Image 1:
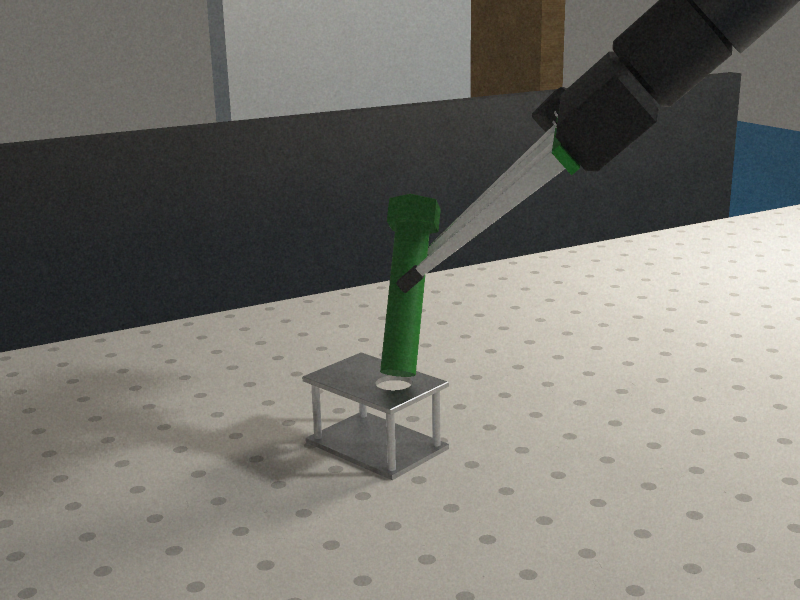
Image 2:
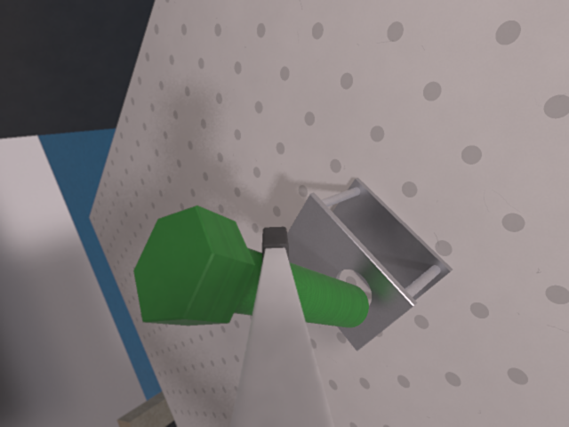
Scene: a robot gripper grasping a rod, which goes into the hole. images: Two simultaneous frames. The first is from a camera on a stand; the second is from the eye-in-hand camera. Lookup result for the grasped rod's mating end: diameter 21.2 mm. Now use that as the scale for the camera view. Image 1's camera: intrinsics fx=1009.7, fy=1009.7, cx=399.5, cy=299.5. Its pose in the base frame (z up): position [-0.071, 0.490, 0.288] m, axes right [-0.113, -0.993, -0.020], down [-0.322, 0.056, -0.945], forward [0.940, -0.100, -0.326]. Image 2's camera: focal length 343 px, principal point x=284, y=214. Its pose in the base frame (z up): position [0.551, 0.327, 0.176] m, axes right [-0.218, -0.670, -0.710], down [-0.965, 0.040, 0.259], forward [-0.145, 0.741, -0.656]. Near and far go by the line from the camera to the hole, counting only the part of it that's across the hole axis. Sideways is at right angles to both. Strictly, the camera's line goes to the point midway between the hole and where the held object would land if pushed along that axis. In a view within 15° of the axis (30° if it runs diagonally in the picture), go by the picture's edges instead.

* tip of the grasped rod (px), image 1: x=397, y=373
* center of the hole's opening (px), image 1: x=393, y=382
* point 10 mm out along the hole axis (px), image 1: x=393, y=367
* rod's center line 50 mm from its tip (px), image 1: x=406, y=291
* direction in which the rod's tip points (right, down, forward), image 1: [-0.10, 0.96, -0.25]
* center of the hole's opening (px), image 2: x=352, y=289
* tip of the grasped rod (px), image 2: x=348, y=305
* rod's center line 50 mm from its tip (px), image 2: x=291, y=292
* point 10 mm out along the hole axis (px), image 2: x=341, y=297
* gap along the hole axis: 7.9 mm
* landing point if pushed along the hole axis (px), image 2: x=357, y=298
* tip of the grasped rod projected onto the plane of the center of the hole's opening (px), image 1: x=398, y=385
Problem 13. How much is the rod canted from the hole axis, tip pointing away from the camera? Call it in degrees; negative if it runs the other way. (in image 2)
28
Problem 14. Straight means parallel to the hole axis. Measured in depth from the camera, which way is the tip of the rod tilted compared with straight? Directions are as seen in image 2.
Away from the camera
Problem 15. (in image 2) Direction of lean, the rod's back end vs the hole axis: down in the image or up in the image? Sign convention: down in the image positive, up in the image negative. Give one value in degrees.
-20
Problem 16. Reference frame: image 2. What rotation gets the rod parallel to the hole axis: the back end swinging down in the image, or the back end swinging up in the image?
down
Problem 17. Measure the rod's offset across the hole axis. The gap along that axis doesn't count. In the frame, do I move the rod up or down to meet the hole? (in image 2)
up
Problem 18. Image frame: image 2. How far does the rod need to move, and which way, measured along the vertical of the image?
5.1 mm toward the top
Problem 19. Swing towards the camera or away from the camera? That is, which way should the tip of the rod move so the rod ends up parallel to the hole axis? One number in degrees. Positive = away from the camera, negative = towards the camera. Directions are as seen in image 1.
33
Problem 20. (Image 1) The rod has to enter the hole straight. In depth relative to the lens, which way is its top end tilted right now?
Away from the lens
